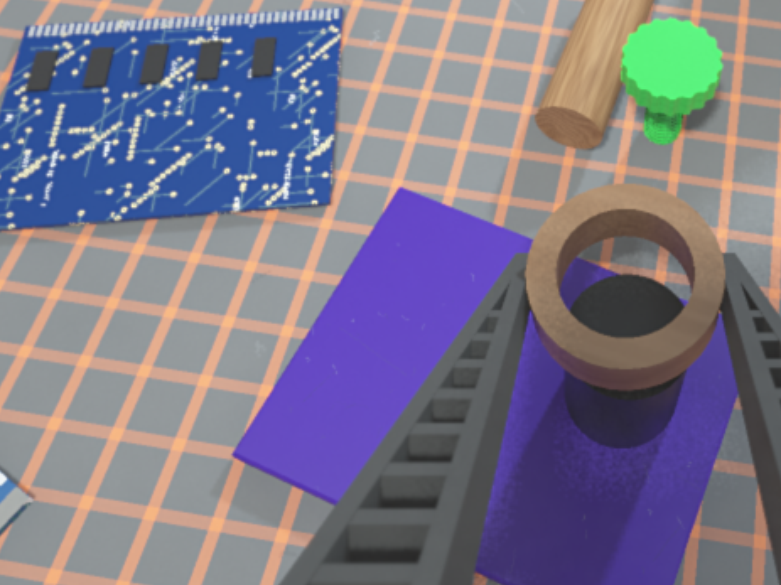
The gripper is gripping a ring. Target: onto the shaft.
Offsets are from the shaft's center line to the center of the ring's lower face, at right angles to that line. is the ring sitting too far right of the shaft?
no
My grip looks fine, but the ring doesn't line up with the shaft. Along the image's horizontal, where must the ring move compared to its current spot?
To the right of it.
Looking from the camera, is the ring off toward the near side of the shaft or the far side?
Far side
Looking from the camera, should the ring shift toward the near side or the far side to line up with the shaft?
Near side
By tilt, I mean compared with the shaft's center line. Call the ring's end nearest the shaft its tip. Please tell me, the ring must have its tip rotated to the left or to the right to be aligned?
To the left.
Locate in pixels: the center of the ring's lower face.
[625, 296]
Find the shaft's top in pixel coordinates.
[628, 334]
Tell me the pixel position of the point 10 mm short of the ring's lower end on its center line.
[625, 274]
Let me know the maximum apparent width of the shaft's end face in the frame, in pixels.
130 px
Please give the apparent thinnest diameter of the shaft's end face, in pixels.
125 px
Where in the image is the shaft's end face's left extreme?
[564, 326]
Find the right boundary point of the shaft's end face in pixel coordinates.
[693, 343]
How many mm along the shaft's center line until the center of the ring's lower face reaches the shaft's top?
3.4 mm
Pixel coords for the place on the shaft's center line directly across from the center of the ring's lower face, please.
[629, 328]
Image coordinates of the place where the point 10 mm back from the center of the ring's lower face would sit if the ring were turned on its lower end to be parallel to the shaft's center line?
[628, 274]
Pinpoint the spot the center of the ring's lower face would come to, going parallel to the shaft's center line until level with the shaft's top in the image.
[624, 303]
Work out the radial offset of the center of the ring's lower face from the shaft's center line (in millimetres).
6.3 mm
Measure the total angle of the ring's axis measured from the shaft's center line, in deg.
3°
